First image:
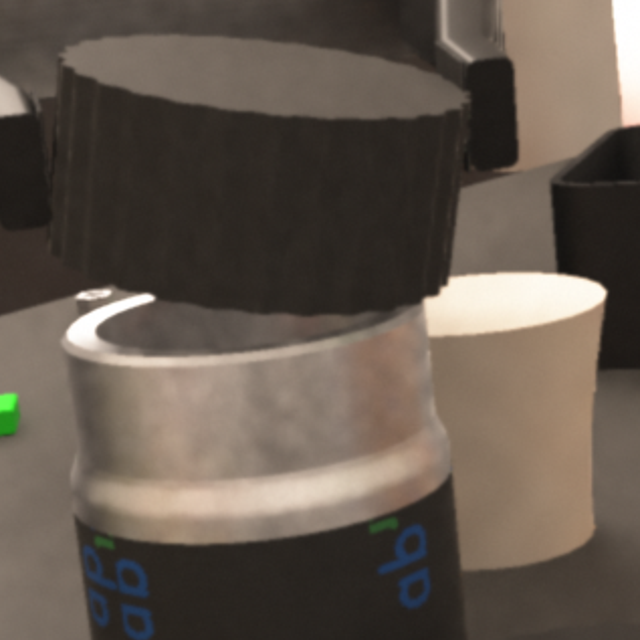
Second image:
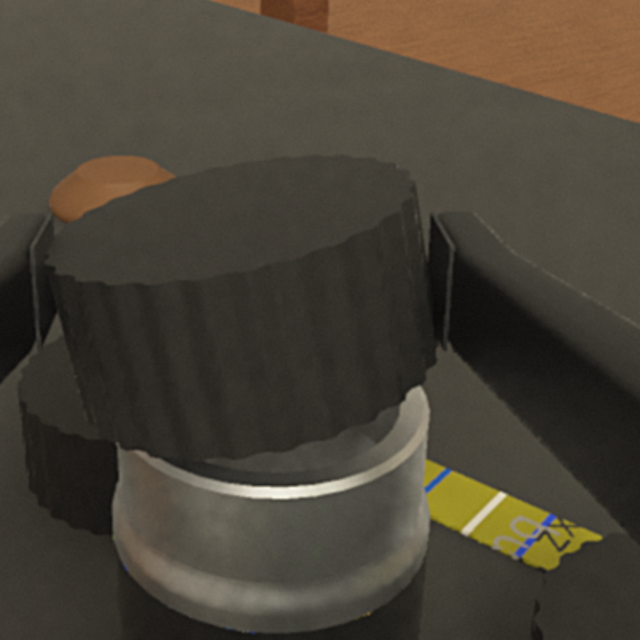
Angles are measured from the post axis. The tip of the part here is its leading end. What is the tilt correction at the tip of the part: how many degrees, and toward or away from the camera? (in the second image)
5° away from the camera

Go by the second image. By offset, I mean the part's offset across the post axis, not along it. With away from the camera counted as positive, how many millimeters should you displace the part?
2.9 mm

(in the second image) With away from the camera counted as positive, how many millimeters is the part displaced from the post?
-2.9 mm

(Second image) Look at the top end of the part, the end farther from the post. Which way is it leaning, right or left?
Left

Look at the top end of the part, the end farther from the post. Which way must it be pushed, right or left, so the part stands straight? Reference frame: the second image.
Right

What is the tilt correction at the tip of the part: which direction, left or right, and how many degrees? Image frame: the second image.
Left, 11°

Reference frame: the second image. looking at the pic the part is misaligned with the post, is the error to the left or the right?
to the left

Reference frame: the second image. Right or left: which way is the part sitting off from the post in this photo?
left

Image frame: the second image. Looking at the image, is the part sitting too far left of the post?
Yes
